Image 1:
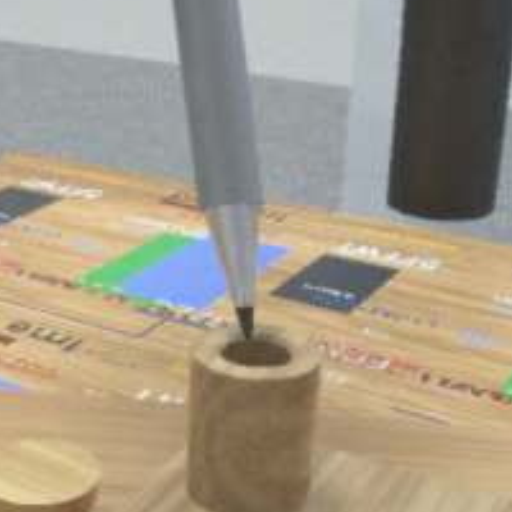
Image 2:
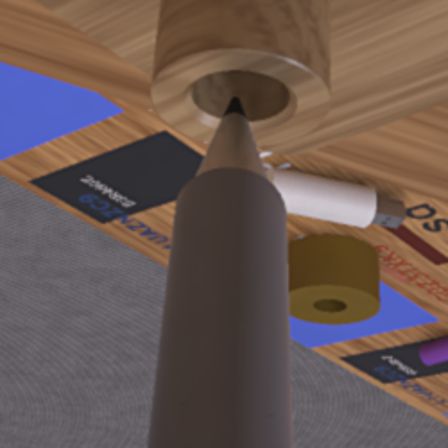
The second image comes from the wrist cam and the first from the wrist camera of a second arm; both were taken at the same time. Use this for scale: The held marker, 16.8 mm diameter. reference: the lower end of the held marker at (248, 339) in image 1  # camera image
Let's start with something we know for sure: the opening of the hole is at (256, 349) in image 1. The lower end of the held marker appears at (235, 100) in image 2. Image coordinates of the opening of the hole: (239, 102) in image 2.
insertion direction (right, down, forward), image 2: [0.08, -0.80, 0.60]
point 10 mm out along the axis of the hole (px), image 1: (258, 312)
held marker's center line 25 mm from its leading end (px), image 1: (236, 240)

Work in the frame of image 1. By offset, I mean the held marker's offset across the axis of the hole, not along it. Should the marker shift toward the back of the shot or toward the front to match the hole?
Toward the front

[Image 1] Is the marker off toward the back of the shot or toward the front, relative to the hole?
Toward the back
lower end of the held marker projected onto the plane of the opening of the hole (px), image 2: (235, 93)

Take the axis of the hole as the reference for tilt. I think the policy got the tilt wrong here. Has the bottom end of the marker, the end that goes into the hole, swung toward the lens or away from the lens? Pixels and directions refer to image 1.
toward

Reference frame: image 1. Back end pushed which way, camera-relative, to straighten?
Toward the camera.
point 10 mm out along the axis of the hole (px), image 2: (237, 151)
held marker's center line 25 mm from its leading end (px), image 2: (231, 182)
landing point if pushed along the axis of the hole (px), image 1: (248, 345)
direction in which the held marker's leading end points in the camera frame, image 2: [0.07, -0.44, 0.90]
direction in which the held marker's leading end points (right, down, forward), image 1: [0.12, 0.99, -0.07]
